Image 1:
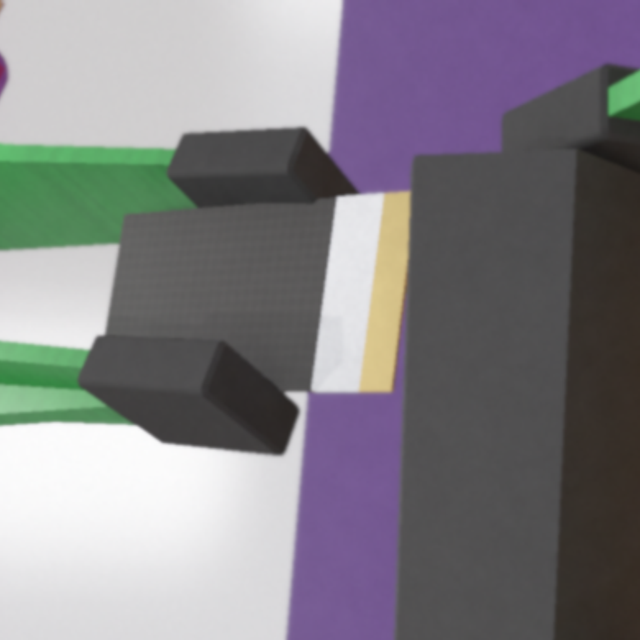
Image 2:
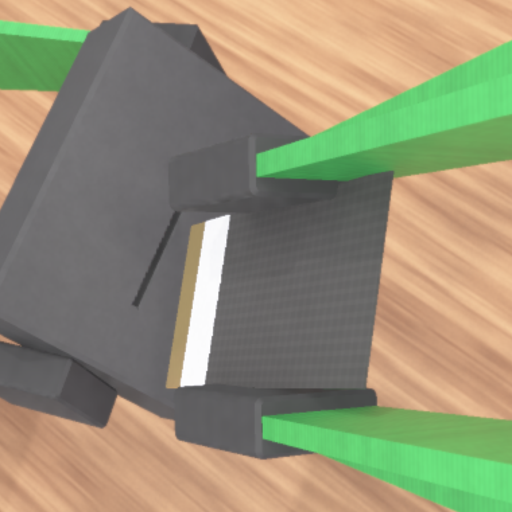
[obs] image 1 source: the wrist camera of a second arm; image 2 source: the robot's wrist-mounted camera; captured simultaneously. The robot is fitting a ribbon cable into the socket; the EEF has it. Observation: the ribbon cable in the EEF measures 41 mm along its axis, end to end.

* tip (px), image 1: (404,290)
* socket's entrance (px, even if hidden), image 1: (501,402)
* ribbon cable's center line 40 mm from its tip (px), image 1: (116,301)
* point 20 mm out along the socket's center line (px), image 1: (339,391)
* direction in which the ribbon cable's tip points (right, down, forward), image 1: [0.90, 0.02, -0.43]
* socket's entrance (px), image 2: (167,237)
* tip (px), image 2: (180,306)
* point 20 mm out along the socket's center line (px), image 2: (239,226)
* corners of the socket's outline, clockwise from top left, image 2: (195,169), (200,172), (138,307), (133,304)
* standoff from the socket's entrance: 12.4 mm
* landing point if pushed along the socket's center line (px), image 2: (139,307)
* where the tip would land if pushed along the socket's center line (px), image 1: (508,292)
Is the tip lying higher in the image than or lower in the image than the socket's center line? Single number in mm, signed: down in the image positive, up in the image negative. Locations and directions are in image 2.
9.7
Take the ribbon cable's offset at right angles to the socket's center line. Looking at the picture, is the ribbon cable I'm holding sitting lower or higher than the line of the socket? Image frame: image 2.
lower
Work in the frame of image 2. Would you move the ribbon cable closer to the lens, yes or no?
No
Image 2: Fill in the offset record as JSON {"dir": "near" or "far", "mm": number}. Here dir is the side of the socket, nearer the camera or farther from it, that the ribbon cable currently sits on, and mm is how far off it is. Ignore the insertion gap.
{"dir": "near", "mm": 5.6}
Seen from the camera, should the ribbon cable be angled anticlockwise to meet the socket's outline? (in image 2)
No
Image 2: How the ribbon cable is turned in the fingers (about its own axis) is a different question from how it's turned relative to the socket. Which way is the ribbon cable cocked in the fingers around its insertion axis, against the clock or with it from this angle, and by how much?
With the clock, 14°
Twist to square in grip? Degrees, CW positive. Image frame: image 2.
-14°
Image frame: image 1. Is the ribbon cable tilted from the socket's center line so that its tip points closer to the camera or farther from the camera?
farther
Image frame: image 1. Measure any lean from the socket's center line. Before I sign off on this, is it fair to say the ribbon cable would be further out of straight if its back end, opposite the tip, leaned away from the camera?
No
